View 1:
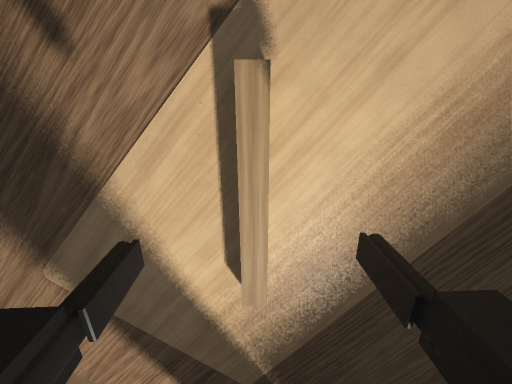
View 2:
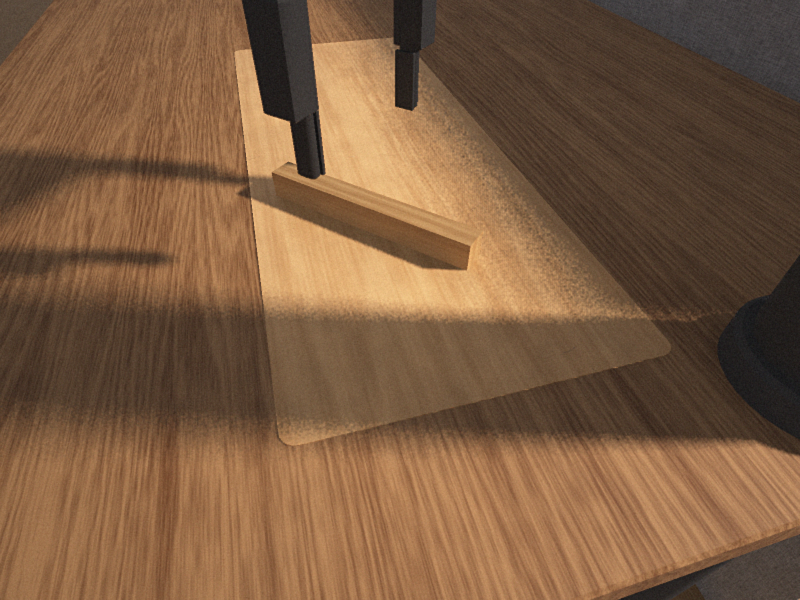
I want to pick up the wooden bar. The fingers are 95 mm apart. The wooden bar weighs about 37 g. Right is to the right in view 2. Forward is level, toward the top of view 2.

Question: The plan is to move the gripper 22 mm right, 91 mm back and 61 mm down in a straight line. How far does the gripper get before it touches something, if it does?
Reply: About 85 mm
